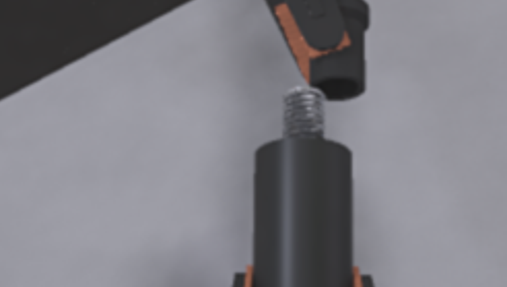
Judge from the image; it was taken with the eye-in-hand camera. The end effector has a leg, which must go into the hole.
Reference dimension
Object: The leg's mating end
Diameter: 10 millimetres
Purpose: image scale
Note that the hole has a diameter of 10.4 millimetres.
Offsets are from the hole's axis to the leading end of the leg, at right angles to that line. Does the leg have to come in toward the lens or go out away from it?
out

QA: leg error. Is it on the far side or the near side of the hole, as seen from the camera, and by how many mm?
Near side, 7.0 mm

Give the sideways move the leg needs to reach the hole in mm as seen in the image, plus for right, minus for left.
+8.0 mm
